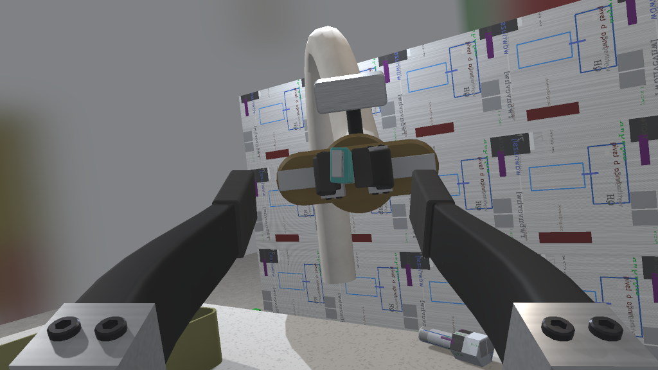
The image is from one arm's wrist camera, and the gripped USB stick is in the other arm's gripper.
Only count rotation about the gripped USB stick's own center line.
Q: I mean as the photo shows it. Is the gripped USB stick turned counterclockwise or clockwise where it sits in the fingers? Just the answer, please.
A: Clockwise
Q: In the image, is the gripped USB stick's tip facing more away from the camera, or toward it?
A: Toward
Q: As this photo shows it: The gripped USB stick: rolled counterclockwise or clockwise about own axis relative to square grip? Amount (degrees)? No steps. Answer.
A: Clockwise, 6°
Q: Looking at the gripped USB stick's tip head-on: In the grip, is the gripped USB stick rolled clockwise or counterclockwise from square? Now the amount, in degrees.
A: Clockwise, 6°
